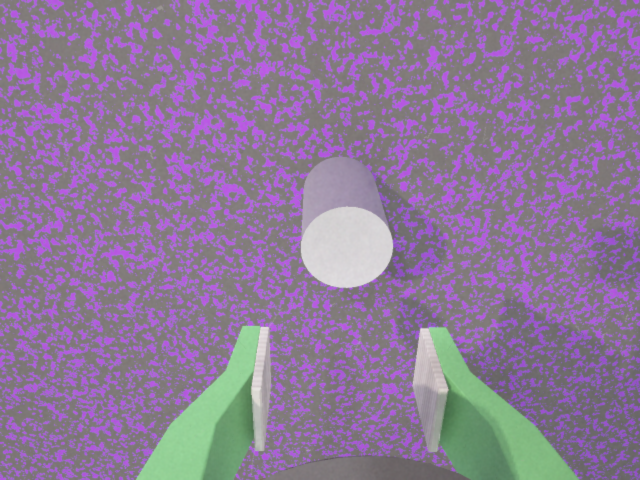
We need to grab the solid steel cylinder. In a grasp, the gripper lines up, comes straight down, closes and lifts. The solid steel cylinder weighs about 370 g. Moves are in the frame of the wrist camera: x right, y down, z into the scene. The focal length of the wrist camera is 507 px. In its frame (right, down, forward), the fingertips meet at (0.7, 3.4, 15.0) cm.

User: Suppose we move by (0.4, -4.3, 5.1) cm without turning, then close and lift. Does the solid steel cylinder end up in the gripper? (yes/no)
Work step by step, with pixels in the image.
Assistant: Open fingertips: (292, 217) and (400, 218)
Their height above the table: 3.5 cm
Way in: clear.
The fingers overlap it by 2.0 cm from their tips.
Width at the pads: 3.3 cm
Once gripped, the pads press on it head-on.
Weight: about 370 g
Center of mass: (343, 216), 0.3 cm horizontally from the middle of where it's gripped
The pads can hold that.
Answer: yes

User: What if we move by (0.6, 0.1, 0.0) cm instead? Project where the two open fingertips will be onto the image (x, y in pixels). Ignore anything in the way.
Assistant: (292, 360) and (437, 361)

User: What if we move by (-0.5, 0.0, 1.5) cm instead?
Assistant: (258, 345) and (390, 346)

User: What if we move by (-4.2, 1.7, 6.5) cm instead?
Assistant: (185, 362) and (287, 363)
